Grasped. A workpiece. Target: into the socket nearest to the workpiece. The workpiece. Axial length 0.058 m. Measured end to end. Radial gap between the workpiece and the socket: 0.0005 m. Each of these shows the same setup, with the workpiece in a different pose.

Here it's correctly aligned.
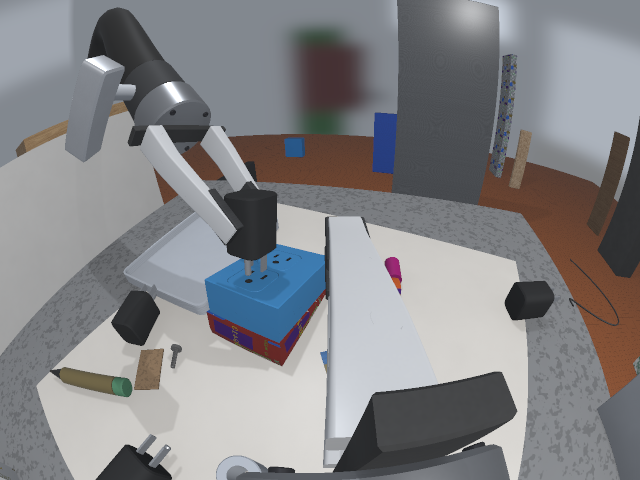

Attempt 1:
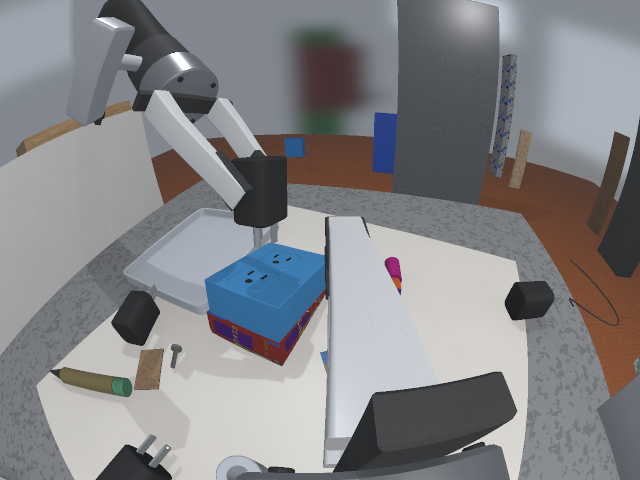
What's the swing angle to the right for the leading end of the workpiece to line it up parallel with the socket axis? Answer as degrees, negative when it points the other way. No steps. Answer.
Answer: -2
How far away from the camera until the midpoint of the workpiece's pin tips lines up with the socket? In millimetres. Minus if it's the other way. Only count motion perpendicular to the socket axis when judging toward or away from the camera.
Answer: 5.8
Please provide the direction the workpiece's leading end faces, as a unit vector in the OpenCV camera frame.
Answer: [-0.02, 0.93, 0.36]

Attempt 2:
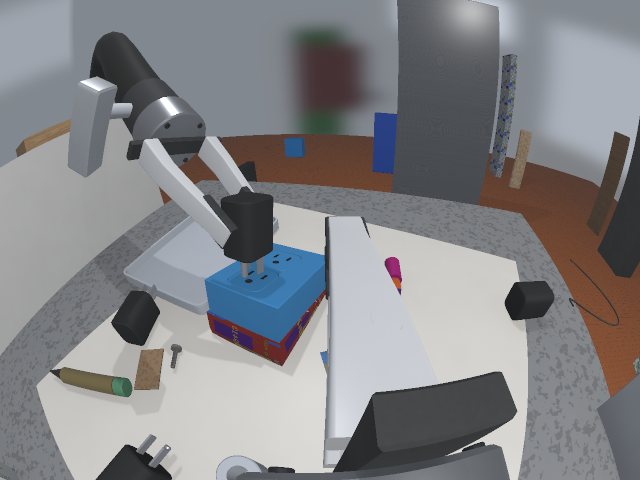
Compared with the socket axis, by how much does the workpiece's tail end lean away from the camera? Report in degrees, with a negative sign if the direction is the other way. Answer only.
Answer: 0
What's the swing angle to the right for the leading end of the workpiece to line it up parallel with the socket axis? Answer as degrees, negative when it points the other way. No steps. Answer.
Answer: 0
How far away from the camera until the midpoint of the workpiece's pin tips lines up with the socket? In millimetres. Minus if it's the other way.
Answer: -2.2
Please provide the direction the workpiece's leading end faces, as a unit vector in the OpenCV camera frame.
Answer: [-0.07, 0.93, 0.36]
